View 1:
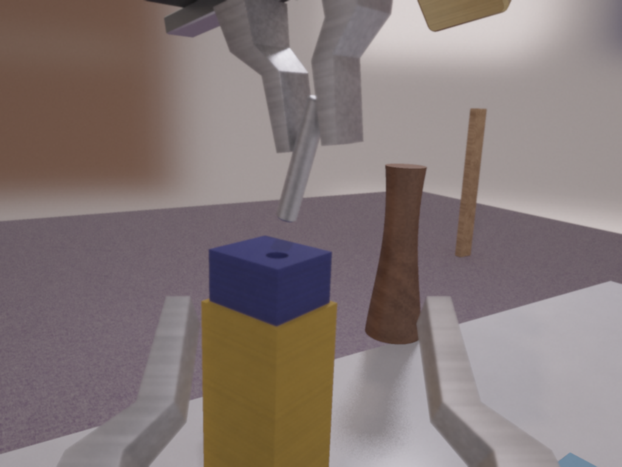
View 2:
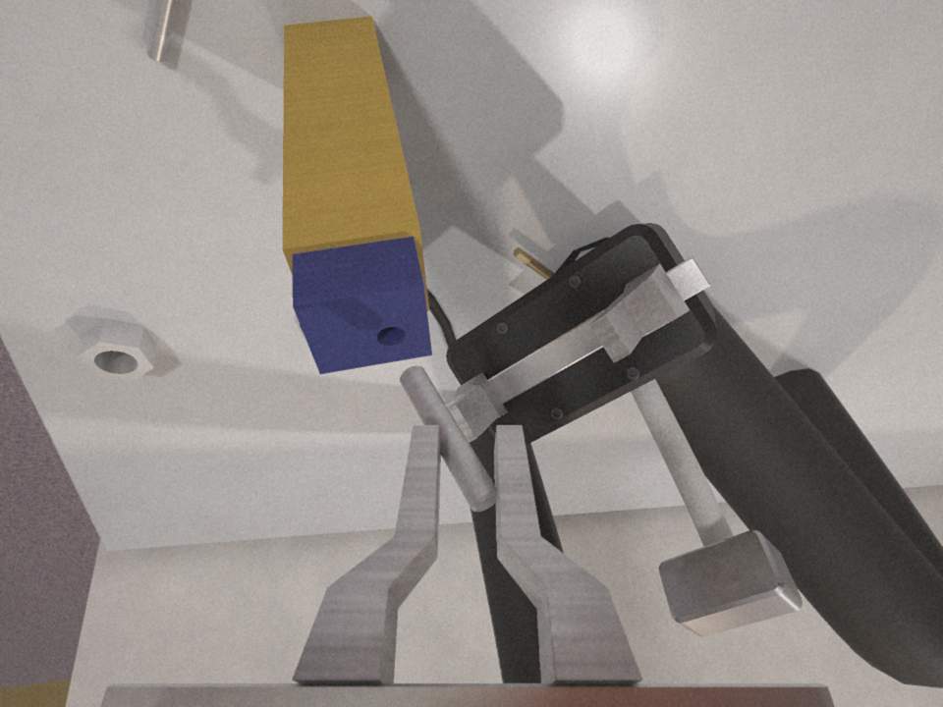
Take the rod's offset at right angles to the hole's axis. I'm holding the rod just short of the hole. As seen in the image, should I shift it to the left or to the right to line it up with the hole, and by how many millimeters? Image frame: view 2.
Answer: To the left, 3.4 mm
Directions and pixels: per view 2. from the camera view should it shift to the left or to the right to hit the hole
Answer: to the left
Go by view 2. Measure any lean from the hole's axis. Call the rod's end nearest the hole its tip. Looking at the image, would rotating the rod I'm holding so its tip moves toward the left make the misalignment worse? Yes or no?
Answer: Yes
